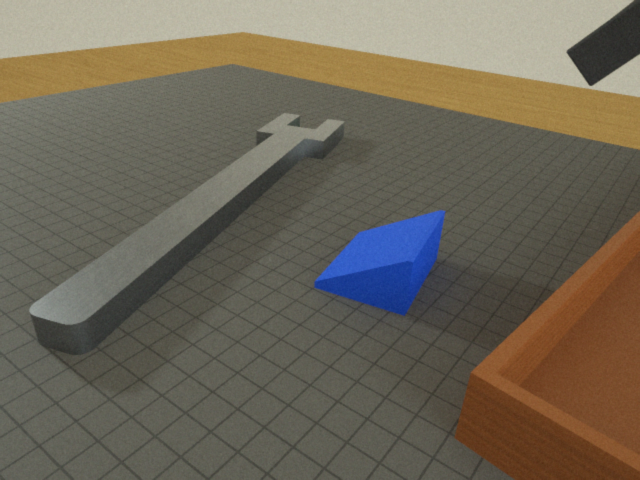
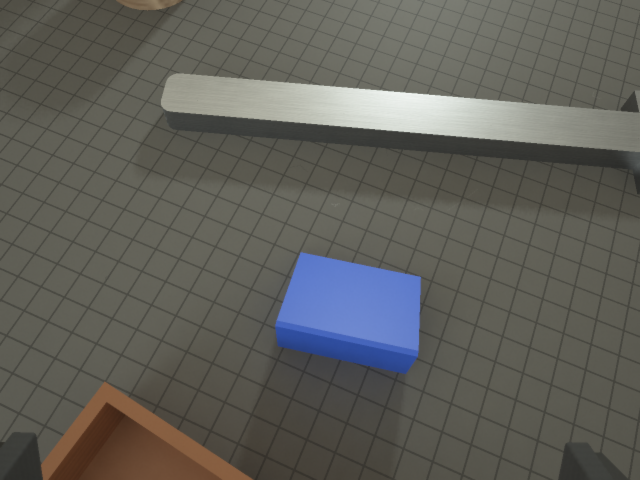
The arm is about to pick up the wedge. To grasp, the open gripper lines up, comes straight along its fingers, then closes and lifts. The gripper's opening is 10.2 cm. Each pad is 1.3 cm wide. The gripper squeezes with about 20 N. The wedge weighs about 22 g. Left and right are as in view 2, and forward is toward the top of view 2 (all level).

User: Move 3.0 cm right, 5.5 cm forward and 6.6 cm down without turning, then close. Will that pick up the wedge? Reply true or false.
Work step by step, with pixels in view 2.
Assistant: Open fingertips: (242, 314) and (535, 321)
Their height above the table: 1.6 cm
Way in: clear.
The fingers overlap it by 1.6 cm from their tips.
Width at the pads: 4.7 cm
Once gripped, the pads press on it head-on.
Weight: about 22 g
Center of mass: (350, 316)
The pads can hold that.
Answer: true
